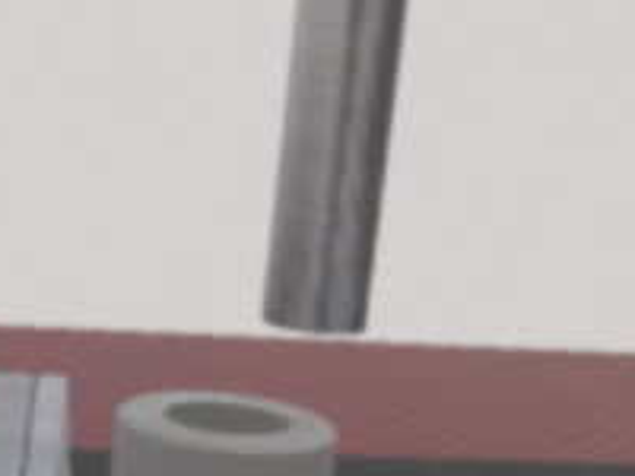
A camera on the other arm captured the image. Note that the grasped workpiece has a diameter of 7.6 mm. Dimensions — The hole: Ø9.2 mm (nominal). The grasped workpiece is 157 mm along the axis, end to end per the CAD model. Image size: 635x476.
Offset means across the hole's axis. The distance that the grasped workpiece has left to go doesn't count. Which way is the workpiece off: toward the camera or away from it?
Away from the camera, 3.3 mm.
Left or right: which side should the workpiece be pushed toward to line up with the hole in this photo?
left
